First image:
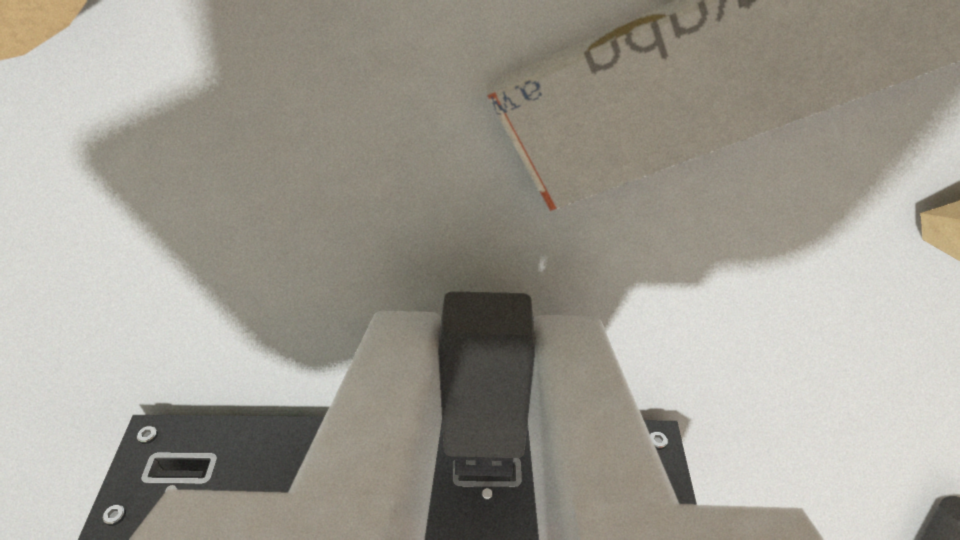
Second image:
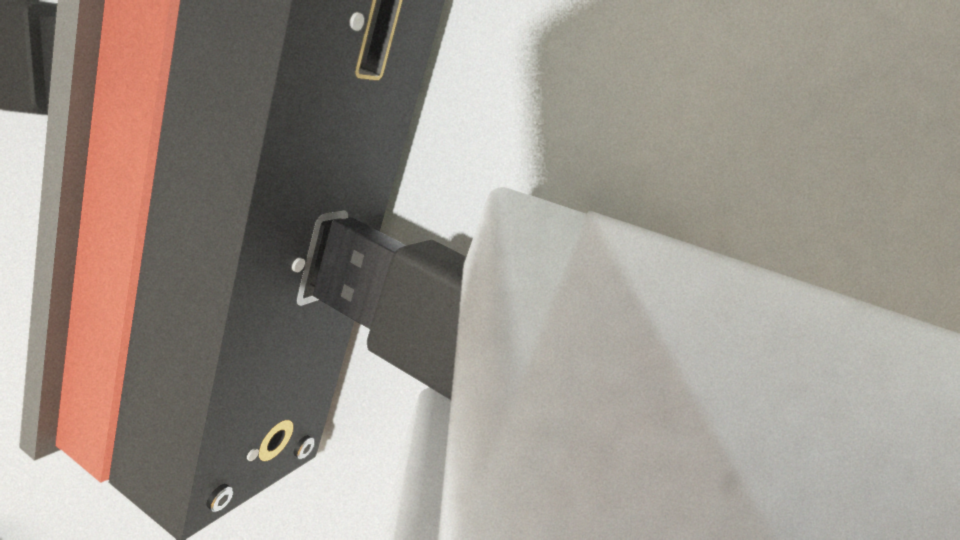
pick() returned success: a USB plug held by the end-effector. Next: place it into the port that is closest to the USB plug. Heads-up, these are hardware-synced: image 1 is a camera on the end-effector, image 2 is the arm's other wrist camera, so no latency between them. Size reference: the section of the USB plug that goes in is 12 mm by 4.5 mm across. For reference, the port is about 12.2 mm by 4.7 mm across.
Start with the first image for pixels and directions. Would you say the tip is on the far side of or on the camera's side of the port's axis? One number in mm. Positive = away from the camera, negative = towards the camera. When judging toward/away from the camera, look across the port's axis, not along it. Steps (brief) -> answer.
The first image: tip at [483, 466], port at [487, 471]
The second image: tip at [331, 256], port at [322, 258]
Let g be the gap along the axis, d the offset away from the first image's camera, and s the offset to the right in the first image
s ≈ -0.8 mm
In the first image it looks 0.9 mm out along the axis: 0.47 g + 0.88 d = 0.9
In the second image it looks 1.0 mm out along the axis: 0.84 g + 0.48 d + 0.24 s = 1.0
Solving: g = 1.2 mm, d = 0.4 mm
=> 0.4

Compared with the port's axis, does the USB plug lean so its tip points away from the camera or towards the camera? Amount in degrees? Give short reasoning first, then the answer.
If it were straight, the USB plug would be seen about 29° from end-on
It's seen about 29° from end-on
Its tail end leans 29 - 29 = 0°
=> 0°

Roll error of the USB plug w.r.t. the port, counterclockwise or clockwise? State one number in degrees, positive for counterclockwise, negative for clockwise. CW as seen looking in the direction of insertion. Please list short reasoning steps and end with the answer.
Across its tip, its midline runs from [455, 465] to [512, 467]
Matched to the port, that would run from [455, 466] to [512, 467]
So it's rolled about 1° clockwise
=> -1

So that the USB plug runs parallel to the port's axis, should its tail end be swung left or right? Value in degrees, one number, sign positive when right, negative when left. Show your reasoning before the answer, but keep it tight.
Tip at [483, 466]
30 mm back along its center line: [485, 383]
If it were straight, that would be at [485, 383]
The difference has a component of 0.0 px right
At about 5.56 px/mm, that's 0.0 / 5.56 = 0.0 mm
Its tail end leans asin(0.0 / 30) = 0° that way
=> 0

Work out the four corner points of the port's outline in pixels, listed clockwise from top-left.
[458, 460], [515, 461], [516, 481], [458, 481]

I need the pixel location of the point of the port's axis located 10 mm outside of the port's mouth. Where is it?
[488, 446]

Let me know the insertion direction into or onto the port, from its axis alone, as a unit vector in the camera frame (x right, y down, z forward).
[-0.01, 0.71, 0.70]

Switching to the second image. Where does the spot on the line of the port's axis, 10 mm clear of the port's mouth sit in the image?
[376, 288]

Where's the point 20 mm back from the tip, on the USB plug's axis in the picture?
[445, 319]

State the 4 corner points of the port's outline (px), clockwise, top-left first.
[321, 221], [343, 217], [323, 292], [301, 298]

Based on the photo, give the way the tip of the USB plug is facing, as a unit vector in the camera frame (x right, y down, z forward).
[-0.84, -0.42, 0.35]

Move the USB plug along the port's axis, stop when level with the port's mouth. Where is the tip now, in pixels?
[325, 253]

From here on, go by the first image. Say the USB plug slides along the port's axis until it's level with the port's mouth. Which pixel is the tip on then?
[483, 469]

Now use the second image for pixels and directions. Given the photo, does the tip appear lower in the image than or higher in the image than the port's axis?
higher

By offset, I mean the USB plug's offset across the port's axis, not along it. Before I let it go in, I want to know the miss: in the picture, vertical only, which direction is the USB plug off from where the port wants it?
Up
